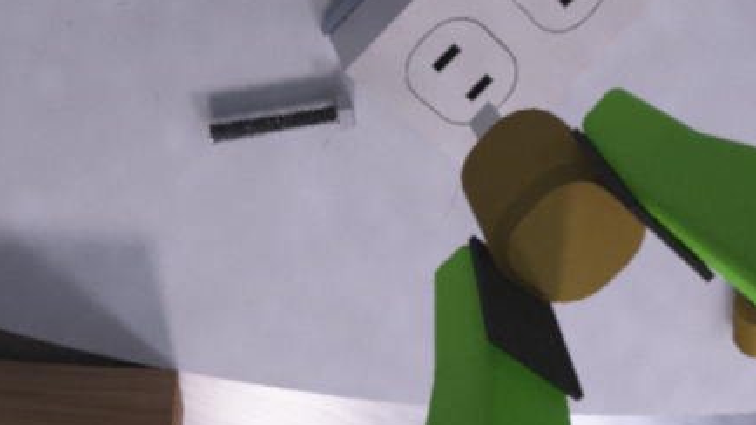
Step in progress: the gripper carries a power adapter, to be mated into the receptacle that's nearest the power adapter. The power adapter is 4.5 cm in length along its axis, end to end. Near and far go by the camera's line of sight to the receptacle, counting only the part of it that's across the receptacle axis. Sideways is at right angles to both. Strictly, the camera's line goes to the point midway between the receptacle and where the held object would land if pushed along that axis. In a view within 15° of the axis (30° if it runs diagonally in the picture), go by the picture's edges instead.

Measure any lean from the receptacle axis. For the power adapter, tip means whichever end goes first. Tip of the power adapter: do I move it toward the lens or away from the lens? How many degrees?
Toward the lens, 10°
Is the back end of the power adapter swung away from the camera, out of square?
No
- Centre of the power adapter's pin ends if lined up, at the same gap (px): (504, 126)
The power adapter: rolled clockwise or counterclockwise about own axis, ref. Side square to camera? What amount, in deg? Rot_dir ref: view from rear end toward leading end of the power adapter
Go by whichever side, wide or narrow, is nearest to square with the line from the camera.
Counterclockwise, 15 degrees
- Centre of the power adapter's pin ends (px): (501, 130)
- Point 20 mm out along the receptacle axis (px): (493, 111)
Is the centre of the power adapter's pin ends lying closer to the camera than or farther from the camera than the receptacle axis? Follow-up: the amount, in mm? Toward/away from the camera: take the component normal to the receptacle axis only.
Farther, 0.3 mm
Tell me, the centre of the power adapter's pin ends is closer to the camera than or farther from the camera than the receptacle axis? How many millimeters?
Farther, 0.3 mm
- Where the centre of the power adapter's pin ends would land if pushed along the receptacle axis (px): (460, 76)
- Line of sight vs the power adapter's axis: 28 degrees
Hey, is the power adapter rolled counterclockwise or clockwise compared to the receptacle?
Counterclockwise
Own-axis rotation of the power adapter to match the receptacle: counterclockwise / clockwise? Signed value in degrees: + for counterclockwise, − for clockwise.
-4
